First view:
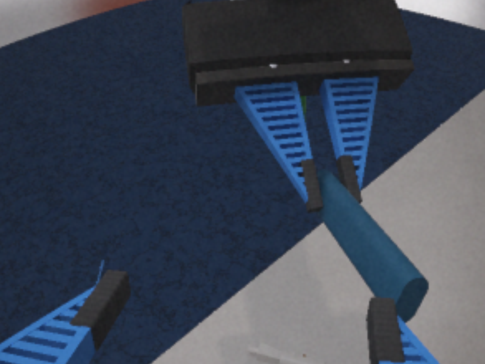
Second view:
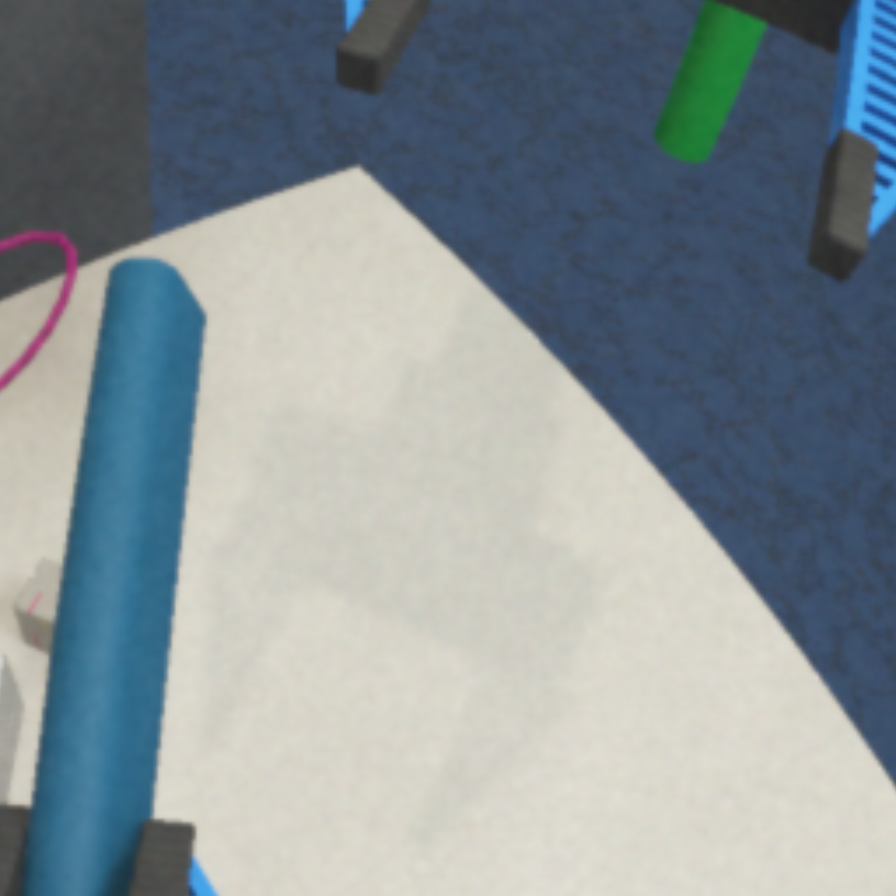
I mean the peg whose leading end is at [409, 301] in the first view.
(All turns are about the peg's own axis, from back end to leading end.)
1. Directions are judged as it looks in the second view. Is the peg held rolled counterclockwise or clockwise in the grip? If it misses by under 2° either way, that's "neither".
Counterclockwise

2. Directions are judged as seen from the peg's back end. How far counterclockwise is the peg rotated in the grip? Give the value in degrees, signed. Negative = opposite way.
21

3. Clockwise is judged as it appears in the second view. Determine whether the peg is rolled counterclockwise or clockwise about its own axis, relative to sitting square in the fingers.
Counterclockwise
